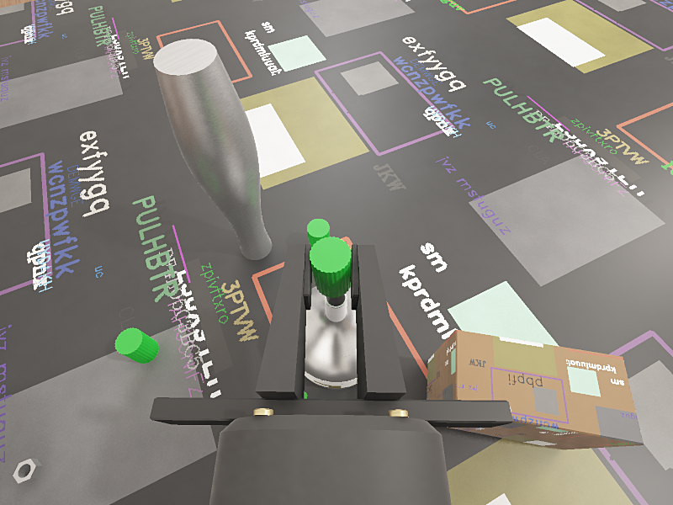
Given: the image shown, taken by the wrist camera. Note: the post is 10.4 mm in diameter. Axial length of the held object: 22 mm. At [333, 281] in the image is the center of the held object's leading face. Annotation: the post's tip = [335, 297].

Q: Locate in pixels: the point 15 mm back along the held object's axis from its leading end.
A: [331, 263]
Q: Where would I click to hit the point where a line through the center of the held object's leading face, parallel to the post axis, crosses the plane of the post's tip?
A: [333, 297]
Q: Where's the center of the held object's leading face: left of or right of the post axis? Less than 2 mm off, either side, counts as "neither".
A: neither
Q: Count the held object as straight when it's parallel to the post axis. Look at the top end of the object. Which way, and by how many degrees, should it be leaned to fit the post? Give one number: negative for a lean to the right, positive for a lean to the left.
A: -3°
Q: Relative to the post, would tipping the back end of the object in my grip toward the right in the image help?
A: Yes
